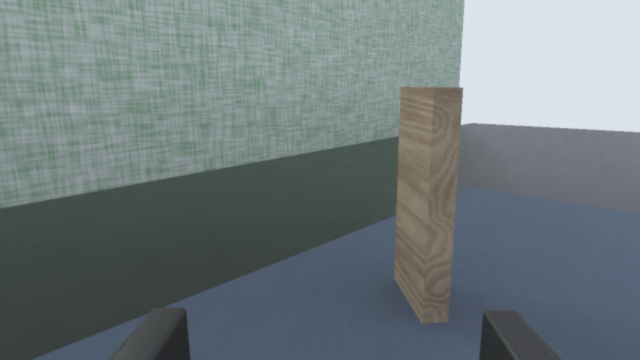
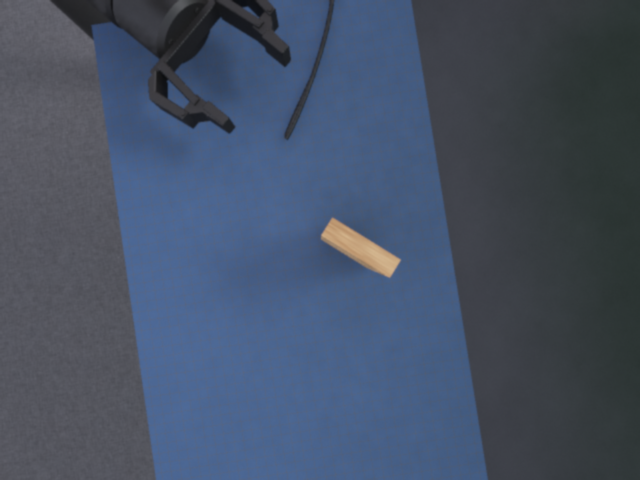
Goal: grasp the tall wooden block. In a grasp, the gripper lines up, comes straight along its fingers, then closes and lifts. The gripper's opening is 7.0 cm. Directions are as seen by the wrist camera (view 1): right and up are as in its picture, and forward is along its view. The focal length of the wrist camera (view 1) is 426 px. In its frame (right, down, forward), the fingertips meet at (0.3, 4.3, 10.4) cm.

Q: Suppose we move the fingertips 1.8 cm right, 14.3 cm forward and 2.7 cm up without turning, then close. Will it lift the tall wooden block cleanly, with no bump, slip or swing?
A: No
